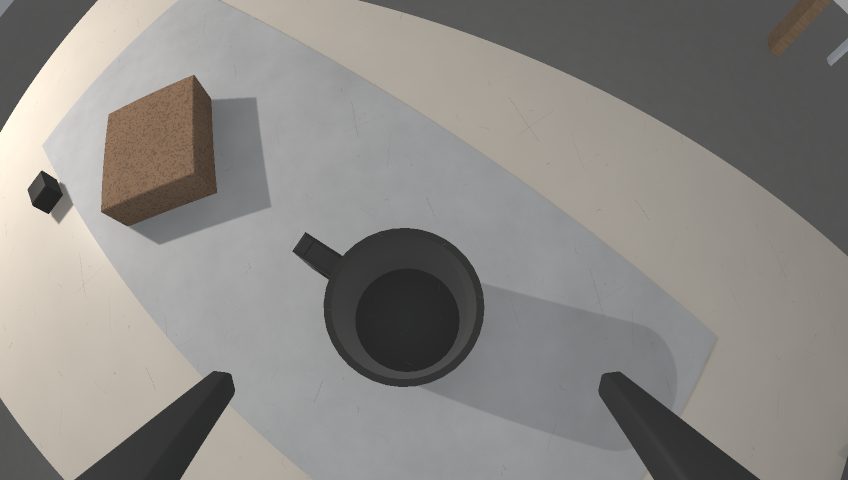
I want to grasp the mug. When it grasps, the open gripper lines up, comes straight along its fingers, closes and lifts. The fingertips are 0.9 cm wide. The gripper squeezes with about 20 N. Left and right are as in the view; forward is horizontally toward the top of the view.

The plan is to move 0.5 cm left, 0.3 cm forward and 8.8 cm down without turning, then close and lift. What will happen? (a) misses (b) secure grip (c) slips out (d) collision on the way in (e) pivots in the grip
c
